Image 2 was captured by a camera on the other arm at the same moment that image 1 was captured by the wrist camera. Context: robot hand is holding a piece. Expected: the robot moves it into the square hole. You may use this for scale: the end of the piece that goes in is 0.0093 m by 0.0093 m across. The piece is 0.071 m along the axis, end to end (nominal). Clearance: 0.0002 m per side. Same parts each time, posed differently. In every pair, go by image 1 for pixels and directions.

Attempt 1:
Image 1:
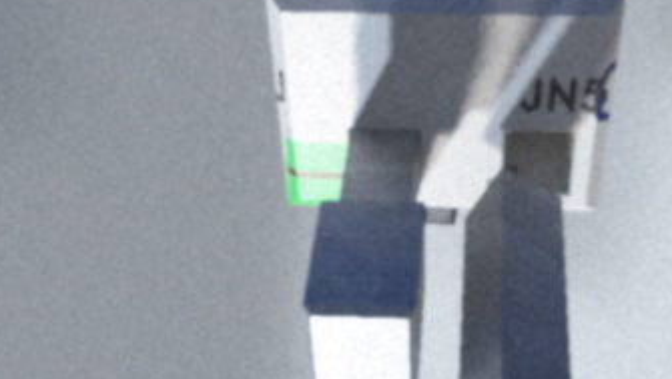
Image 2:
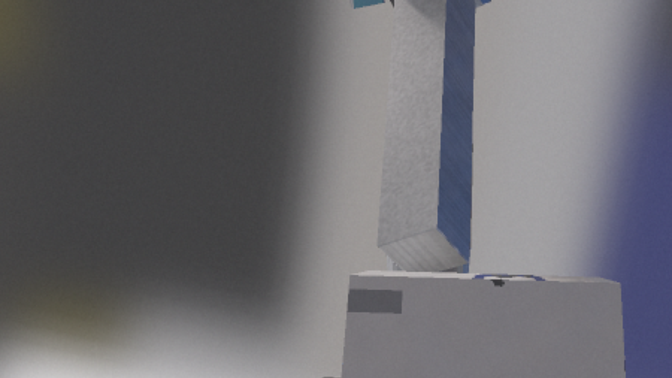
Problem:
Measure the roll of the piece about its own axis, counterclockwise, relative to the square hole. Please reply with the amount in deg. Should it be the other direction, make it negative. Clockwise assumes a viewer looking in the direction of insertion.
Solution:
-30
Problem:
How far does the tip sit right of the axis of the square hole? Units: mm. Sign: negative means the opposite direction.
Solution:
-3
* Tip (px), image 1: (513, 207)
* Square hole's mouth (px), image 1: (538, 164)
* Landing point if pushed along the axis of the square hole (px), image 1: (512, 166)

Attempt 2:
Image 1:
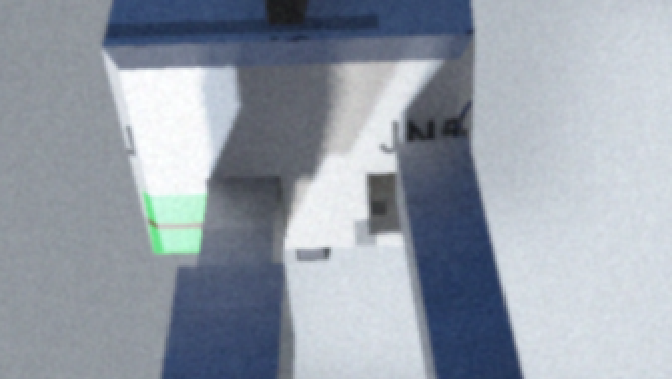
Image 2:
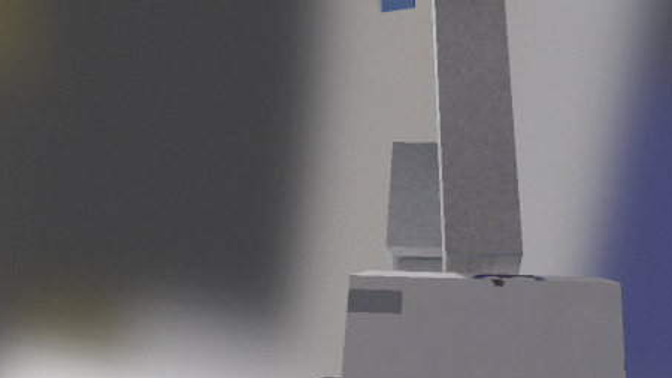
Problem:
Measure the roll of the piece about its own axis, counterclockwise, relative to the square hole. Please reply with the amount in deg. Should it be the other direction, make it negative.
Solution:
0
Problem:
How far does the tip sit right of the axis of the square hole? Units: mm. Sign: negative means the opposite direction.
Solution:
4
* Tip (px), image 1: (431, 168)
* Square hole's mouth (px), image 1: (404, 203)
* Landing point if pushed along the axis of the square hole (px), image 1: (431, 157)

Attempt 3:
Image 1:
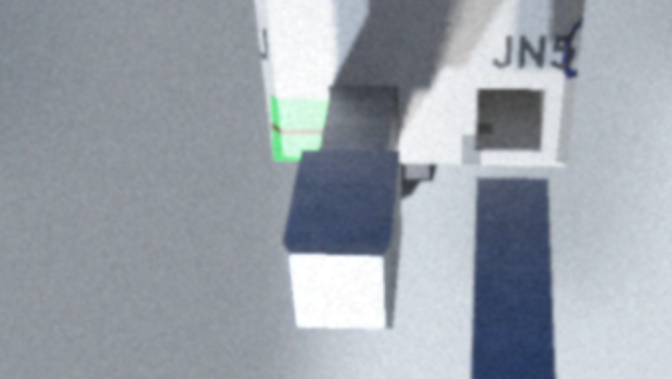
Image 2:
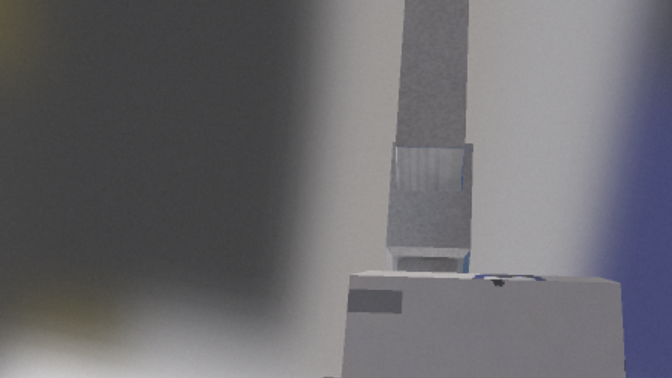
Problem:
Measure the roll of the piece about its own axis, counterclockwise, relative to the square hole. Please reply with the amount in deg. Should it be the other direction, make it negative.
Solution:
0
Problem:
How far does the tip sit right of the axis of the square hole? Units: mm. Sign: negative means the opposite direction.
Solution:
0
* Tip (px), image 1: (510, 207)
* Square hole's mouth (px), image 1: (510, 120)
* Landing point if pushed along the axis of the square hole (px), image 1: (510, 120)
